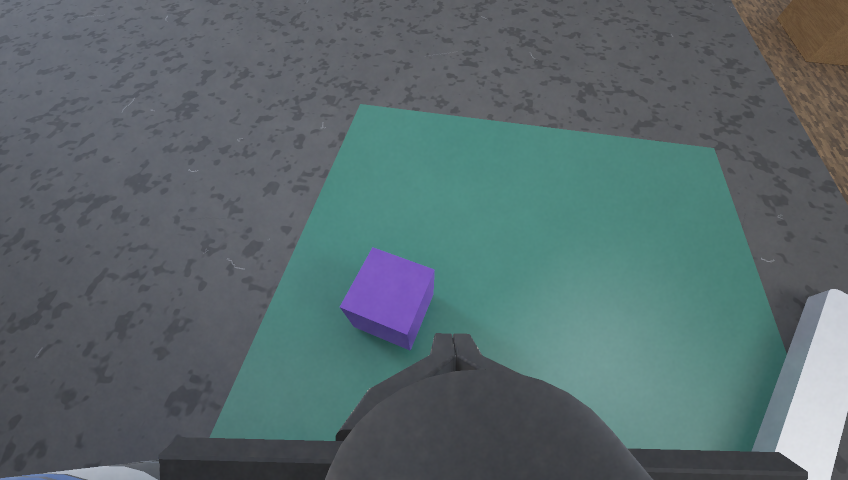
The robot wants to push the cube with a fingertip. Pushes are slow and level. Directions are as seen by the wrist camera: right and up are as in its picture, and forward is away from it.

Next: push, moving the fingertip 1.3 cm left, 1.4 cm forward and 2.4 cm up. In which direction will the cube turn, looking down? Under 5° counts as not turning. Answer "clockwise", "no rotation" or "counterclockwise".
counterclockwise

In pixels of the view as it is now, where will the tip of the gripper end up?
[420, 286]

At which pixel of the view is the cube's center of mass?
[391, 300]

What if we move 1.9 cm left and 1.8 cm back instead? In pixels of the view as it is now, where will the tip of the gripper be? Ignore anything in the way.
[402, 369]

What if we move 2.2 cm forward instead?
[448, 335]
